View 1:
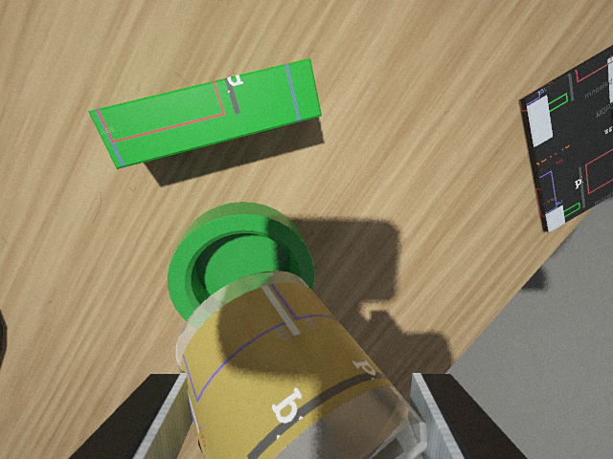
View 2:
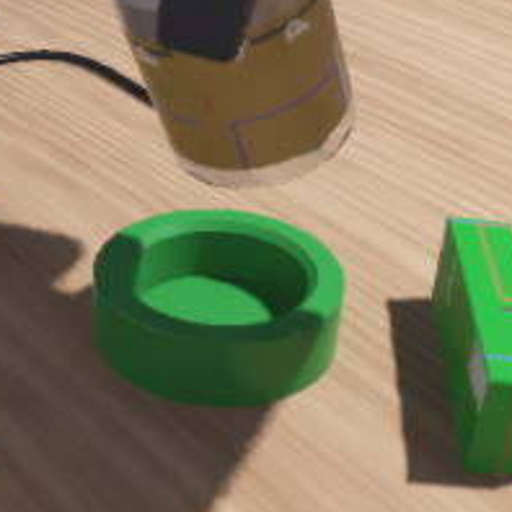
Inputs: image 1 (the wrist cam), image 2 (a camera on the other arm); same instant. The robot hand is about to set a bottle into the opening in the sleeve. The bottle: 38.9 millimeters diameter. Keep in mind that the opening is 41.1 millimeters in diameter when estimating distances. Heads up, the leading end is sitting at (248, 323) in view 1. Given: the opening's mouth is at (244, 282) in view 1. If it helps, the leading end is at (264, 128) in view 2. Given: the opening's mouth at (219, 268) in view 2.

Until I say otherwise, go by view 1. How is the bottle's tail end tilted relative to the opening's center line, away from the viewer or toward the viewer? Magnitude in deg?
12° away

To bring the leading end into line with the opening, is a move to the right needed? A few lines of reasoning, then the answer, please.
Leading end at (248, 323), opening at (244, 282)
Gap along the axis ≈ 36.1 mm
Pushed straight in, it lands at (246, 264)
Its miss has a component of 2.0 px to the right
Scale that way ≈ 2.6 px/mm
Offset = 2.0 / 2.6 = 0.8 mm
Answer: No

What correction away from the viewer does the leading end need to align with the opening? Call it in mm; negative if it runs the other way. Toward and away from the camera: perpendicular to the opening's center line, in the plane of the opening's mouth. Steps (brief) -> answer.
View 1: leading end at (248, 323), opening at (244, 282)
View 2: leading end at (264, 128), opening at (219, 268)
Let g be the gap along the axis, d the offset away from view 1's camera, and s the offset to the right in view 1
s ≈ 0.8 mm
In view 1 it looks 11.3 mm out along the axis: 0.51 g + 0.86 d - 0.01 s = 11.3
In view 2 it looks 29.2 mm out along the axis: 0.85 g + 0.16 d - 0.5 s = 29.2
Solving: g = 36.4 mm, d = -8.4 mm
Answer: 8.4

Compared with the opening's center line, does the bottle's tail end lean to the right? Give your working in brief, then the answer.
Leading end at (248, 323)
30 mm back along its center line: (304, 424)
If it were straight, that would be at (251, 425)
The difference has a component of 54.8 px to the right
At about 5.07 px/mm, that's 54.8 / 5.07 = 10.8 mm
Its tail end leans asin(10.8 / 30) = 21° that way, so its leading end points to the left
Answer: Yes
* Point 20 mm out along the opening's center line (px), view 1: (245, 313)
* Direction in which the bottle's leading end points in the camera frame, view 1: [-0.52, -0.49, 0.70]
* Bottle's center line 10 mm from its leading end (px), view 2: (252, 91)
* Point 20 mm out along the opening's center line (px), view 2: (223, 188)
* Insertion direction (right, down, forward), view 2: [0.04, 0.79, 0.62]
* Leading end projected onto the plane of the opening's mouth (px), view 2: (253, 278)
